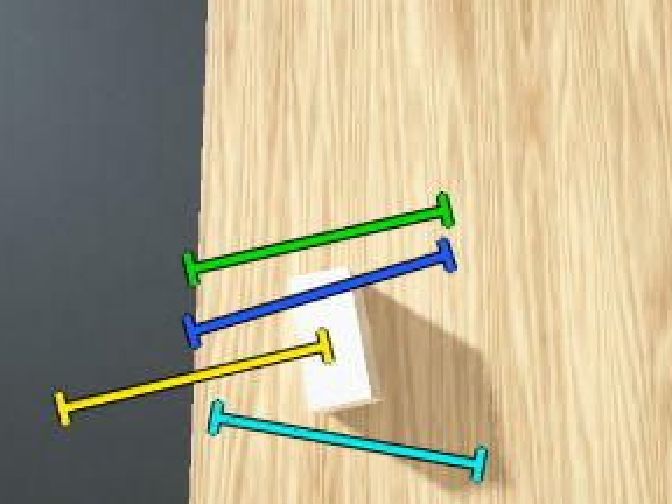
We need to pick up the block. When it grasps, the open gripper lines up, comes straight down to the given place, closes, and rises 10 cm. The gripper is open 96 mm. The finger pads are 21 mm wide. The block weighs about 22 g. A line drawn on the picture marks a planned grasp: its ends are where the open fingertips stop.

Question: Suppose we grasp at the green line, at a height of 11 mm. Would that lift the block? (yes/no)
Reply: no
